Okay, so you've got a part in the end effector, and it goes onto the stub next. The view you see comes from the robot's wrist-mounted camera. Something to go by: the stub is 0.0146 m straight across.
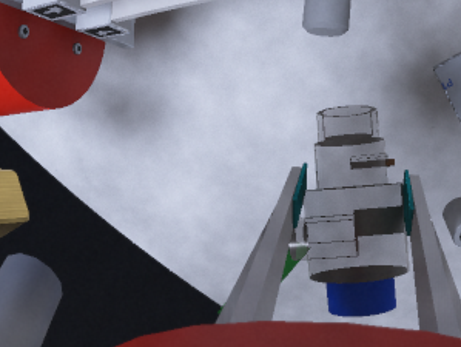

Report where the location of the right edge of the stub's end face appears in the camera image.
(343, 33)
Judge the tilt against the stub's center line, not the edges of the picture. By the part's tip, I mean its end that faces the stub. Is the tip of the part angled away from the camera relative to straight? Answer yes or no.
yes
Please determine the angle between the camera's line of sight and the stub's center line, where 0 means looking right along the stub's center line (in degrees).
77
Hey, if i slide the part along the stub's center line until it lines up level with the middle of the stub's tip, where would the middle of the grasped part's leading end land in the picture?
(351, 39)
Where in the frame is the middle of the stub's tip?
(325, 32)
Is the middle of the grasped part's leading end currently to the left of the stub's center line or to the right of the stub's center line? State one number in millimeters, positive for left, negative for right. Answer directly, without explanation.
-8.7
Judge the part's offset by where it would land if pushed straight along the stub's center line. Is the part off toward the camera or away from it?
away
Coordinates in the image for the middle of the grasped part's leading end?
(346, 111)
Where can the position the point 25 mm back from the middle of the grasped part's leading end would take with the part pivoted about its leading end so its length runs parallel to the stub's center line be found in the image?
(341, 189)
